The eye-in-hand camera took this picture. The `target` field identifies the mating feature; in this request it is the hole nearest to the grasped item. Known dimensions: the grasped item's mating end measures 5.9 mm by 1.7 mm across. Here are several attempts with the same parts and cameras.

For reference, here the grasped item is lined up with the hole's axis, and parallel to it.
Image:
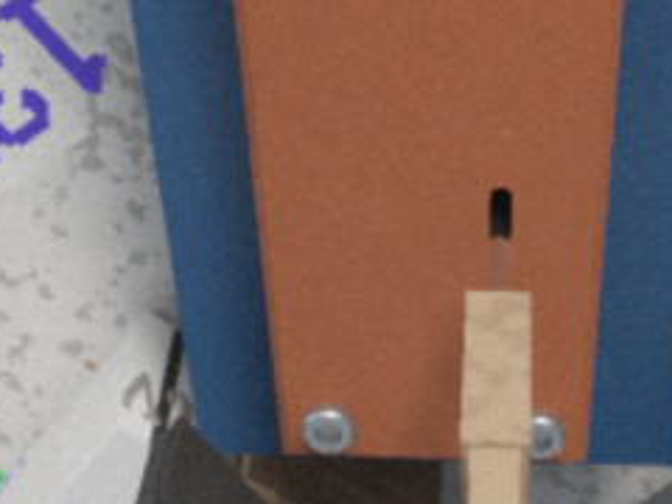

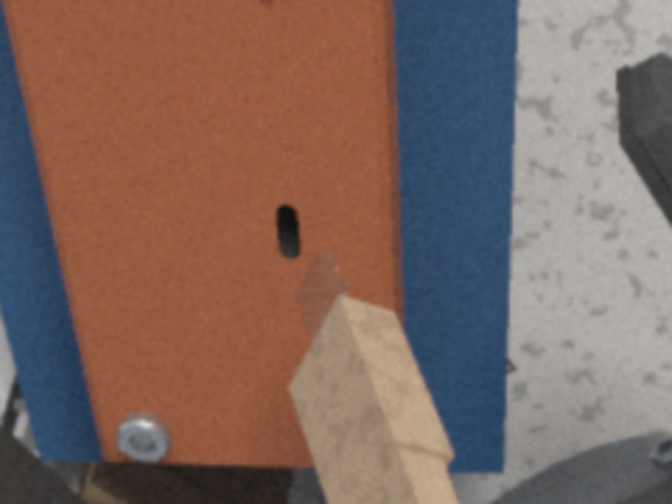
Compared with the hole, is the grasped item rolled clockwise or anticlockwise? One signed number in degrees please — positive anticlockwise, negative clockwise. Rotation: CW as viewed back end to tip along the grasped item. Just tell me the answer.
-29
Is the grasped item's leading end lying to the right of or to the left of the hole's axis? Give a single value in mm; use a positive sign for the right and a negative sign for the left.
2.9
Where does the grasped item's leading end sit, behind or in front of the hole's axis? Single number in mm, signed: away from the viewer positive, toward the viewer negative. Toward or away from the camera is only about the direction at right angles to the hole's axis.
-4.9
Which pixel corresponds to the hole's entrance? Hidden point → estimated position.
(288, 232)
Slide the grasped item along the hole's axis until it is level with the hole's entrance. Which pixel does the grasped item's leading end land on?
(324, 195)
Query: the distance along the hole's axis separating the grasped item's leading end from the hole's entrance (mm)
12.5

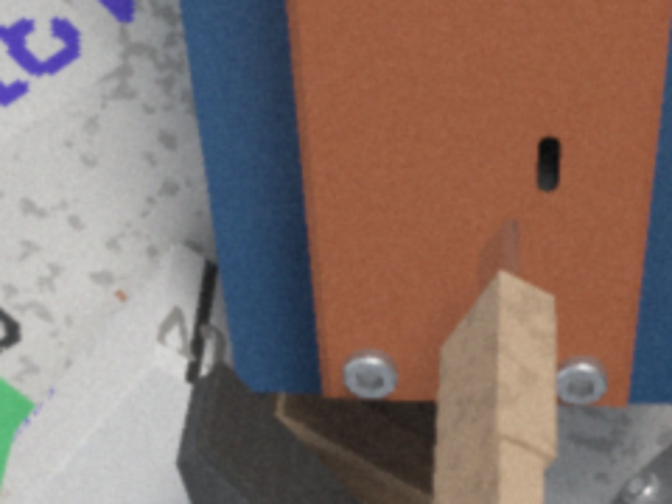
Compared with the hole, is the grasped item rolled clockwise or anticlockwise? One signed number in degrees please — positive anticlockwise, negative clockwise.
-30
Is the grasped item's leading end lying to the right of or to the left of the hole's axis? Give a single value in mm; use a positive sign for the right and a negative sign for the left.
-4.6
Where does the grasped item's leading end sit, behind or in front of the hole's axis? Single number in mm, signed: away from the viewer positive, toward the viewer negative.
1.5
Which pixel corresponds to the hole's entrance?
(548, 164)
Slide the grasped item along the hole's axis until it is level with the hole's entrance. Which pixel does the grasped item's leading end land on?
(500, 176)
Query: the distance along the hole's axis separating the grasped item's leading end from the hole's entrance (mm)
9.3

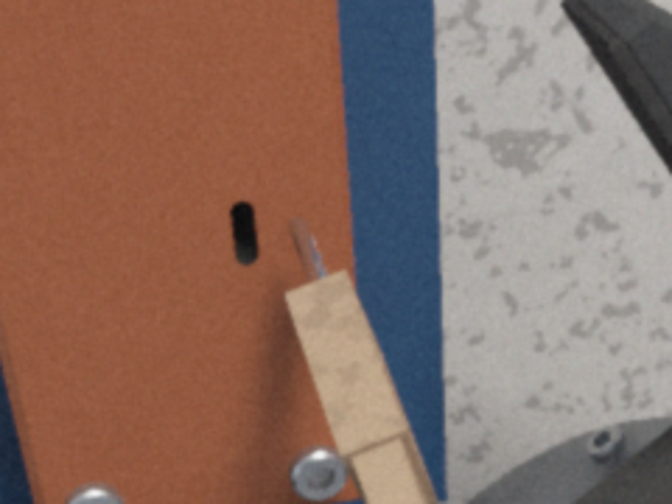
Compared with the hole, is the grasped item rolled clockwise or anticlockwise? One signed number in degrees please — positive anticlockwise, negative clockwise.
17
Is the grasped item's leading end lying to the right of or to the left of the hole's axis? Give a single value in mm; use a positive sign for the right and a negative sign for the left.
4.7
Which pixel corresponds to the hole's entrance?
(244, 233)
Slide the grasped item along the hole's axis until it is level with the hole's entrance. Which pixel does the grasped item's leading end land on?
(296, 223)
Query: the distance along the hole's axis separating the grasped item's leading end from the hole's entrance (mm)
3.4

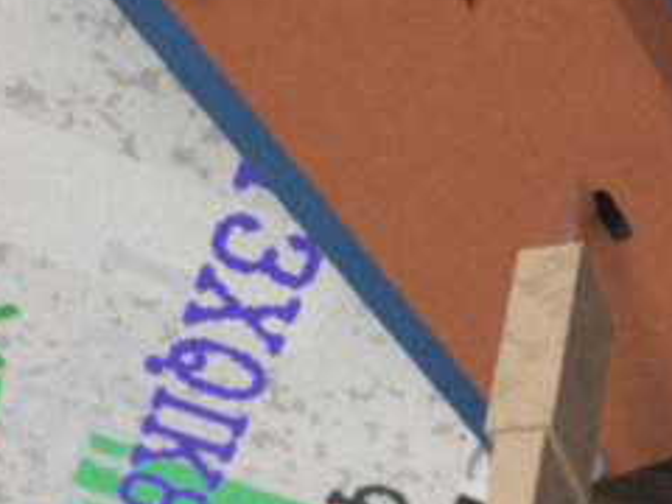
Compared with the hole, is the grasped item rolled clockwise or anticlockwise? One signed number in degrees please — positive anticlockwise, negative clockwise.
-13
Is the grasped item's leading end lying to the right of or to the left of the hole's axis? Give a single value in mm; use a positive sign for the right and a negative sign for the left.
-2.5
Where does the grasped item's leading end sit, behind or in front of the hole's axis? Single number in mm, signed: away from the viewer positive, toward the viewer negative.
-3.9
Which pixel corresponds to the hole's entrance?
(610, 216)
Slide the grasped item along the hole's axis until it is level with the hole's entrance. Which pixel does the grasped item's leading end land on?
(585, 179)
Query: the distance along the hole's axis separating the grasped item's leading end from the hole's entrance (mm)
2.4

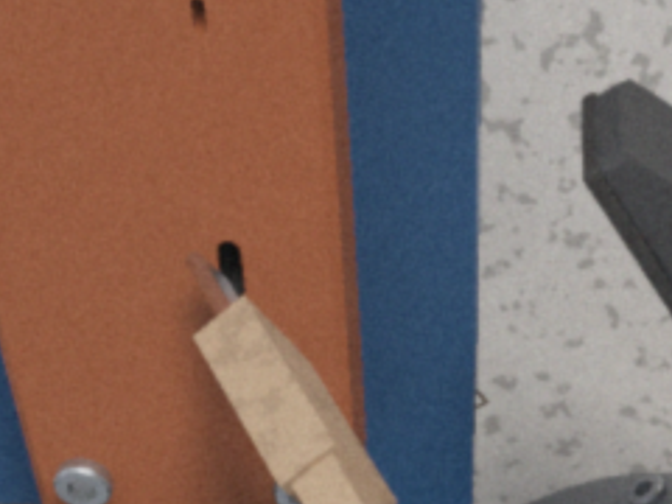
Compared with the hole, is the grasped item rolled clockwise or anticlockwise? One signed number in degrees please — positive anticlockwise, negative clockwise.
30
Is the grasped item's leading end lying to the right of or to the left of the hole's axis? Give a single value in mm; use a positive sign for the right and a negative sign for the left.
-2.1
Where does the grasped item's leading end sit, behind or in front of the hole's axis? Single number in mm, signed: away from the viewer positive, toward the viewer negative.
-1.5
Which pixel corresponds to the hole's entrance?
(231, 270)
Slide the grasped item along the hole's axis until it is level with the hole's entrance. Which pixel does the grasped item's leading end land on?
(210, 250)
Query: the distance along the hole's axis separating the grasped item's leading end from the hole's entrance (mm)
3.1

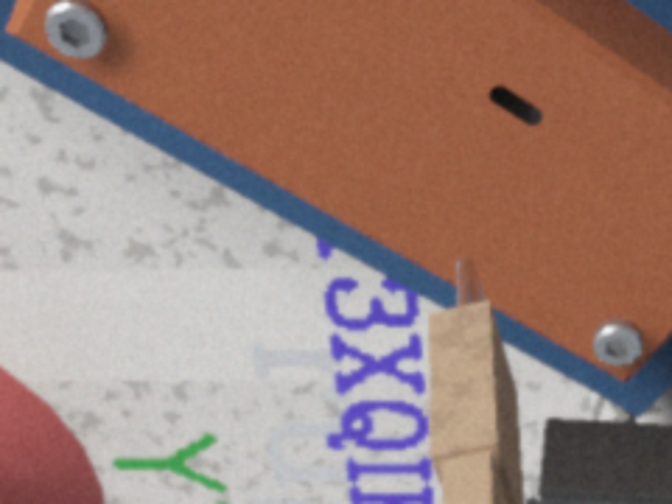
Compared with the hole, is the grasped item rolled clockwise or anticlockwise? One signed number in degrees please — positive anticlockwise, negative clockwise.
-42
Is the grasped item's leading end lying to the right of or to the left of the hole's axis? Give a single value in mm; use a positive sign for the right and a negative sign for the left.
-3.9
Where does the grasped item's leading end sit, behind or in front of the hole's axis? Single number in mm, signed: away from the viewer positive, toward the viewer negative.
1.4
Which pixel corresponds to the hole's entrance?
(516, 105)
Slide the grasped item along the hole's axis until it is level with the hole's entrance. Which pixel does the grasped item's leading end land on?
(478, 115)
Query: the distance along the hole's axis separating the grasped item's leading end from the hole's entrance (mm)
27.9

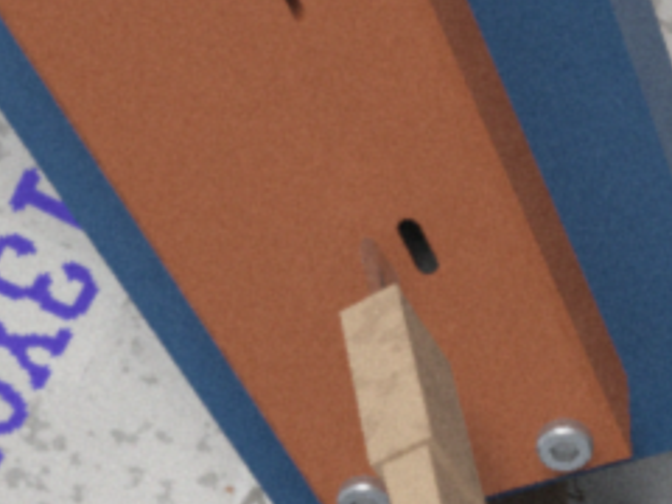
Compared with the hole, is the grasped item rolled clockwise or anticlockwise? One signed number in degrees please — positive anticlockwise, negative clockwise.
4
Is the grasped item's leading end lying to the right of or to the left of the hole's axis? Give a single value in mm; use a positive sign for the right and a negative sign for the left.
-3.5
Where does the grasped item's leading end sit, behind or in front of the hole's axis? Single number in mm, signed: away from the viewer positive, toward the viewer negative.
1.6
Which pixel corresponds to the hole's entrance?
(418, 246)
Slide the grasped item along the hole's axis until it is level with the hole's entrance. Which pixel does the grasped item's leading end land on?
(378, 257)
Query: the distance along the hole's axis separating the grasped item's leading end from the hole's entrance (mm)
0.5
